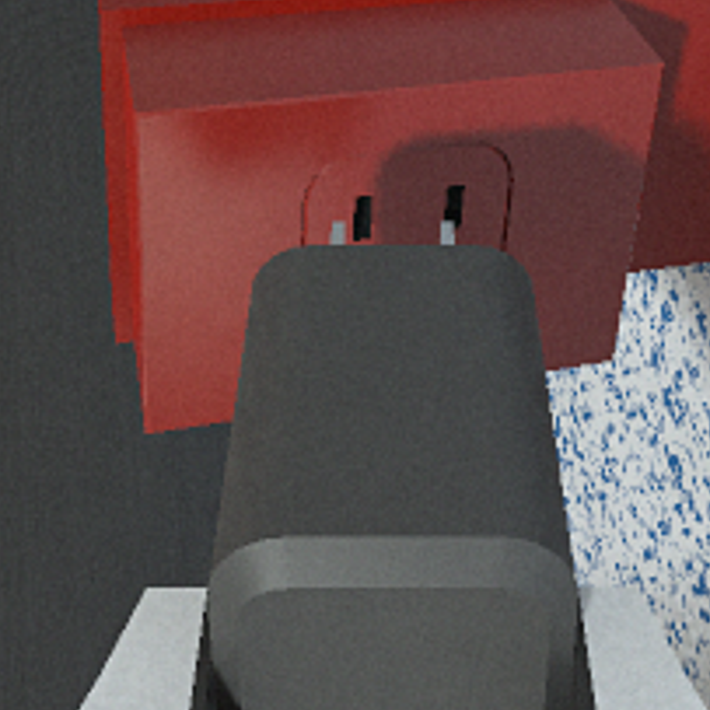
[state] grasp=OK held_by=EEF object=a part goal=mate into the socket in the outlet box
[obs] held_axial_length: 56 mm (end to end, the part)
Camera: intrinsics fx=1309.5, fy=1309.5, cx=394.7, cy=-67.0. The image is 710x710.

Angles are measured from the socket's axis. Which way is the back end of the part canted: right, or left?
It's canted left.
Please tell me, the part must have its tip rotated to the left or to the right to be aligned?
To the left.
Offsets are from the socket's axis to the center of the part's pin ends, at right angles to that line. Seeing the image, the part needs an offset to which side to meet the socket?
The right
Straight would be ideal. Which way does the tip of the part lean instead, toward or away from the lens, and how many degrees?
Away from the lens, 5.9°
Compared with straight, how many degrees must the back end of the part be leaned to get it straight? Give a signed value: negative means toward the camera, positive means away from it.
+5.9°
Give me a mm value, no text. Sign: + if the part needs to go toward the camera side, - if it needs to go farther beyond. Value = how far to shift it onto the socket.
-11
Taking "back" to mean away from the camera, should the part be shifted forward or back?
back
